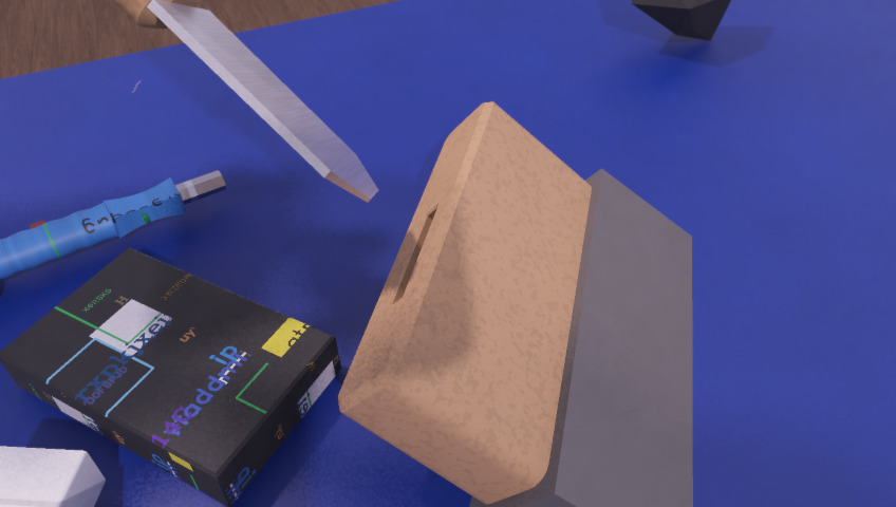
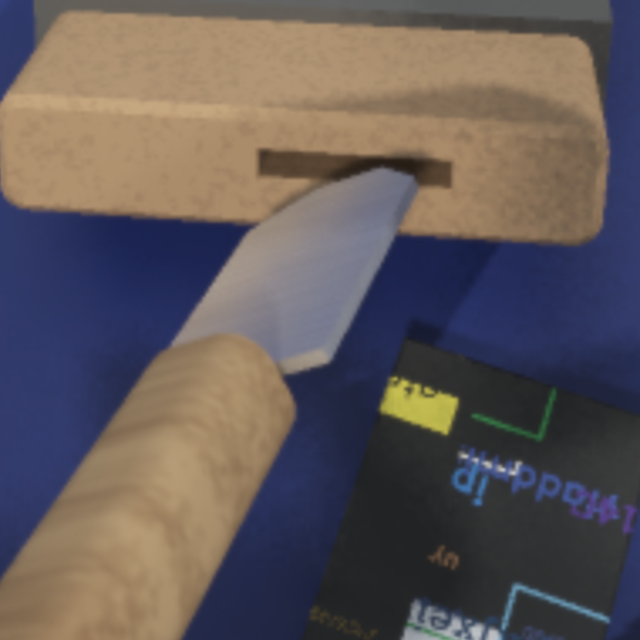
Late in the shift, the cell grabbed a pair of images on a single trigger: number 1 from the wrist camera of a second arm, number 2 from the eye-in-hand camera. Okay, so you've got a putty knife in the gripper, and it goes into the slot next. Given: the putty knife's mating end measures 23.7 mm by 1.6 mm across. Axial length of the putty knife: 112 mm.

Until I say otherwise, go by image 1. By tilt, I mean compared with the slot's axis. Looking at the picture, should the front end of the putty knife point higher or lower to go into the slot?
higher

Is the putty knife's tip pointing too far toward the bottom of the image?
Yes

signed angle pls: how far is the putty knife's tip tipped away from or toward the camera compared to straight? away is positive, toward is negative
-9°

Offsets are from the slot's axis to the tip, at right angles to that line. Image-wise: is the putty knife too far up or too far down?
Too far up

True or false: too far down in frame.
False

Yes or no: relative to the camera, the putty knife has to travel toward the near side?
No

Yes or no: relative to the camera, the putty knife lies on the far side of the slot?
No

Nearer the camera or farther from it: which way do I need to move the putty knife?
Farther from it.
